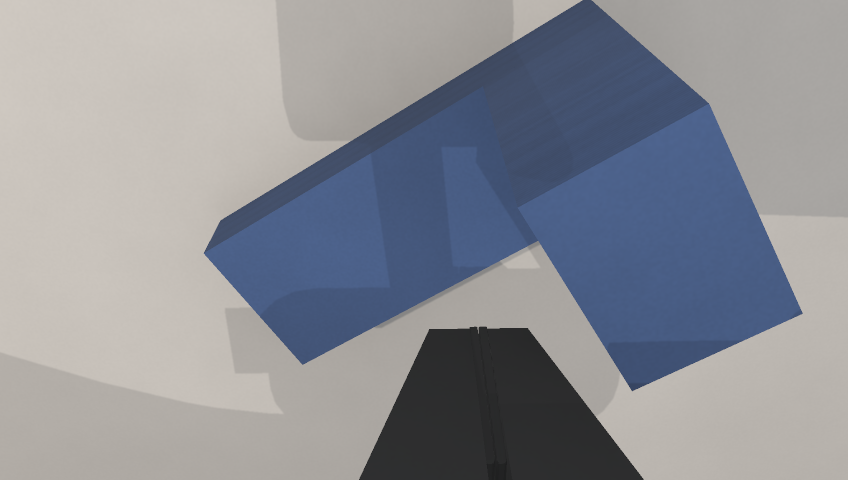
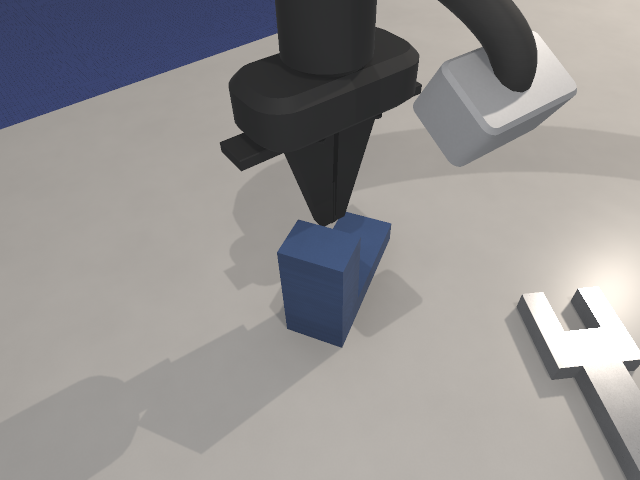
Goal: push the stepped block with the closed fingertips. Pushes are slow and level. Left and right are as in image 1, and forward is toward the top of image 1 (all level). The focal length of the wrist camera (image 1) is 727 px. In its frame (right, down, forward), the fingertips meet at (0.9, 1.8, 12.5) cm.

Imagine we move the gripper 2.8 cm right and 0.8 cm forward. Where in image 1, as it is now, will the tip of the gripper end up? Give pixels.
(648, 304)

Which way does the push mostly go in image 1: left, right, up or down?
right

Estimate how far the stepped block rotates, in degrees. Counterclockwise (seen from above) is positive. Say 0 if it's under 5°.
20

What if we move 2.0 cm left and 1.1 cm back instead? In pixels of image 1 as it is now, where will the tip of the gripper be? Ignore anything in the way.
(361, 395)

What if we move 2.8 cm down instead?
(466, 259)

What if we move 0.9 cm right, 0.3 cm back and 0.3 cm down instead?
(523, 351)

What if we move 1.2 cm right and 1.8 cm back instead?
(540, 424)

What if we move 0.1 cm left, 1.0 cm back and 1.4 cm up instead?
(478, 450)

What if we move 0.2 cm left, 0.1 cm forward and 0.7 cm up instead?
(470, 365)

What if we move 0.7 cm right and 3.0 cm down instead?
(500, 257)

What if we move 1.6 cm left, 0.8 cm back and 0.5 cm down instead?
(384, 364)
